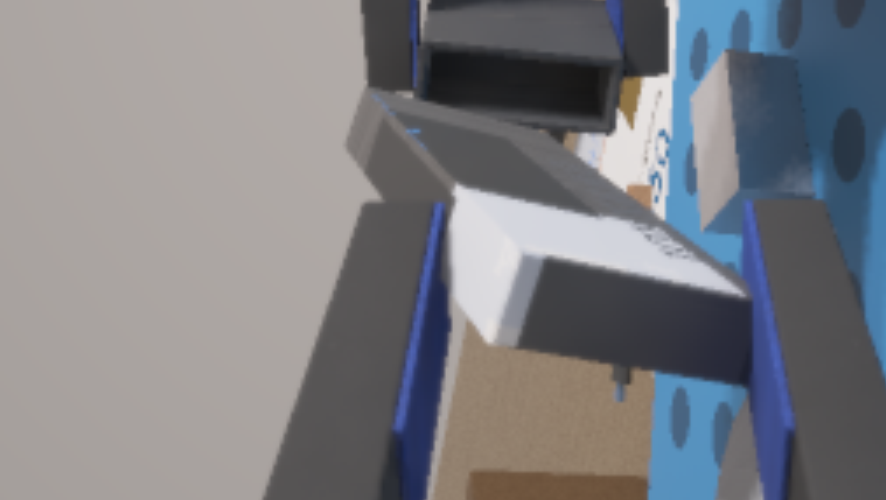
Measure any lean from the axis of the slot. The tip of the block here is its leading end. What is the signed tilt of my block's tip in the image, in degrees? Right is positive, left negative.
-19°
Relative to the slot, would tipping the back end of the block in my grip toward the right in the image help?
No
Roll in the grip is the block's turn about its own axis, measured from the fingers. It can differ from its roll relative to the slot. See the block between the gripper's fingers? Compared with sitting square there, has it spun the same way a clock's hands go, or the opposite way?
It has spun the same way as a clock's hands, by 20°.
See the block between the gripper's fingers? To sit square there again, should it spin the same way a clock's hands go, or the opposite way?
It should spin the opposite way to a clock's hands, by 20°.
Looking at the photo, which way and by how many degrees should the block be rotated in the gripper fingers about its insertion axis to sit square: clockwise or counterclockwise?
counterclockwise, 20°
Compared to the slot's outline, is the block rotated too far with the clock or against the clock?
with
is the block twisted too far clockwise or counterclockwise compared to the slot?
clockwise
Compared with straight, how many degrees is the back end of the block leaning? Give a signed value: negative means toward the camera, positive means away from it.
-6°
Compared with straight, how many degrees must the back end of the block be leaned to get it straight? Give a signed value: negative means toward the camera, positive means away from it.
+6°
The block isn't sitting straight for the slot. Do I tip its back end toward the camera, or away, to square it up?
Away
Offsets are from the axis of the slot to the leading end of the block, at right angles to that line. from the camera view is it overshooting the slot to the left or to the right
to the left
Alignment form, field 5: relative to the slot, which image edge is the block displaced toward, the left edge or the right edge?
Left edge
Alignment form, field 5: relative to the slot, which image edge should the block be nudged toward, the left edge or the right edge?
Right edge
